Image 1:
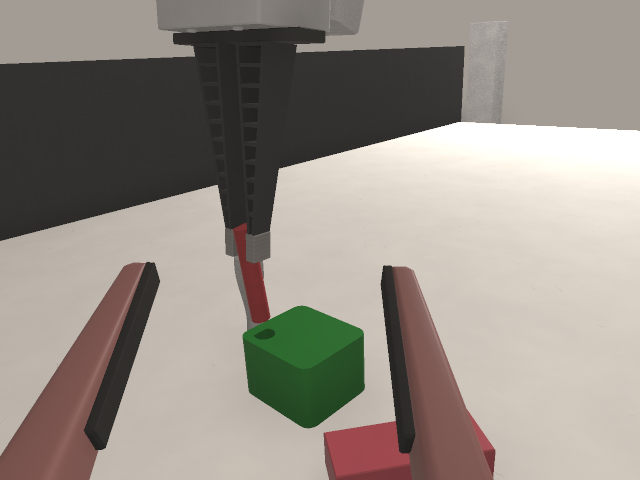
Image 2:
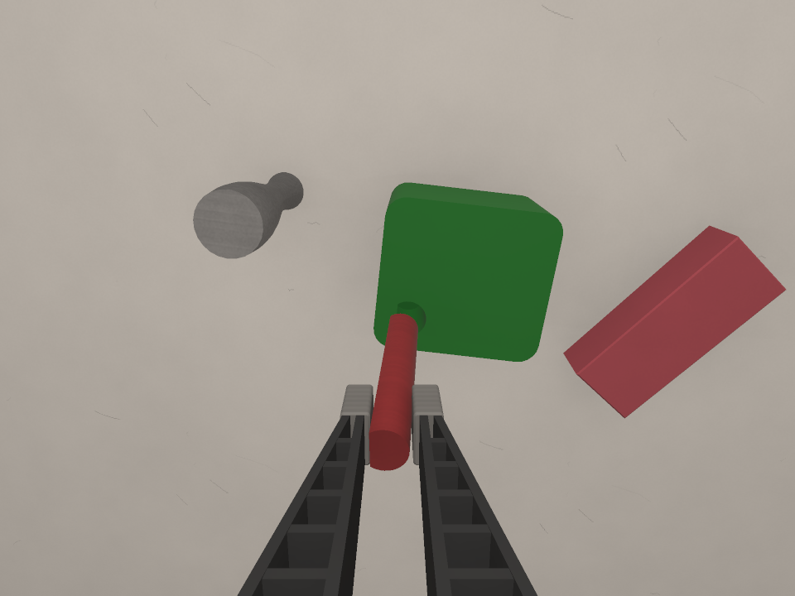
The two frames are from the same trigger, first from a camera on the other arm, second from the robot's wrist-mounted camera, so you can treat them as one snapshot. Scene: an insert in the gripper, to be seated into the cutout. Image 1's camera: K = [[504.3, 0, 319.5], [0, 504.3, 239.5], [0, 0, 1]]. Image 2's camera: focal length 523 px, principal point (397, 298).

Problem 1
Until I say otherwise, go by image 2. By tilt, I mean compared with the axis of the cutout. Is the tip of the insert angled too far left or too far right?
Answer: Too far right
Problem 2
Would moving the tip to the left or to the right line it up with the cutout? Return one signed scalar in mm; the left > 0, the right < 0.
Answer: -2.3
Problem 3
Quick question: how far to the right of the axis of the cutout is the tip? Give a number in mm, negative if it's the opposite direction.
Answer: -2.3
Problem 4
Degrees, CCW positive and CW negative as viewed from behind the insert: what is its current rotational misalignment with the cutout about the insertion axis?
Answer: 6°
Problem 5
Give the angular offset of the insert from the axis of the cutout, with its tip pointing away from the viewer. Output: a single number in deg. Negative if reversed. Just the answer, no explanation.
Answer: -5
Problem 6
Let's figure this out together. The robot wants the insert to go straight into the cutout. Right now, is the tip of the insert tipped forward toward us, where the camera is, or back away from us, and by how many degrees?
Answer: Forward toward us, 5 degrees.
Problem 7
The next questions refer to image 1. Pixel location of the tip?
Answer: (260, 318)
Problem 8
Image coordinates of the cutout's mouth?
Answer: (264, 333)
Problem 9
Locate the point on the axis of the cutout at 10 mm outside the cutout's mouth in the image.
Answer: (263, 320)
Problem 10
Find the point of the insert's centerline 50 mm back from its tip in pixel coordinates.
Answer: (246, 246)
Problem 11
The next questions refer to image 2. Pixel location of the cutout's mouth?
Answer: (407, 318)
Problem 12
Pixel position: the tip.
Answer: (400, 329)
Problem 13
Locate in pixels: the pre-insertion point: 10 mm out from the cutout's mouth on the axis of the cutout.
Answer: (407, 329)
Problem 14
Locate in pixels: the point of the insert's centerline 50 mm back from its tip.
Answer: (388, 418)
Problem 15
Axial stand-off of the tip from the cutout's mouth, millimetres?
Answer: 10.7 mm
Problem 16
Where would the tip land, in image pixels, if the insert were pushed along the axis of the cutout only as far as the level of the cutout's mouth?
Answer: (401, 318)
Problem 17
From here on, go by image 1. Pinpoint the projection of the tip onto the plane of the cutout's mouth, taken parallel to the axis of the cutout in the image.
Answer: (262, 332)
